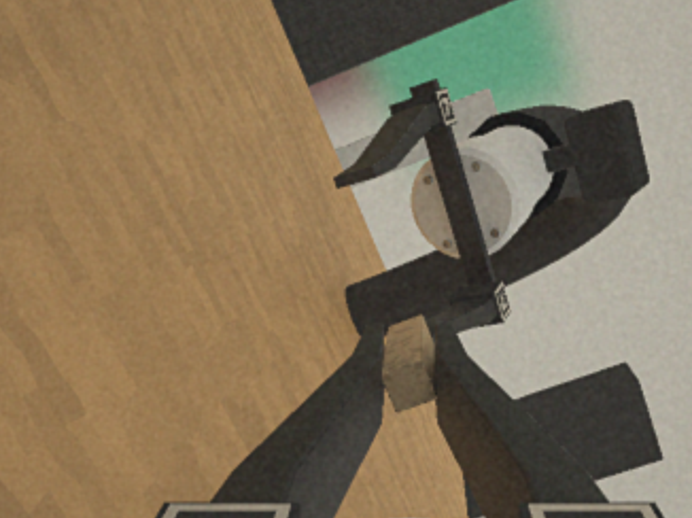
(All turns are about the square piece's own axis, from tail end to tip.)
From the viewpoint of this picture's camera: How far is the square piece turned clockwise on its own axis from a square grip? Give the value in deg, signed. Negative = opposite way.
-21

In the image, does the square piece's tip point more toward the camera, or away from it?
Away
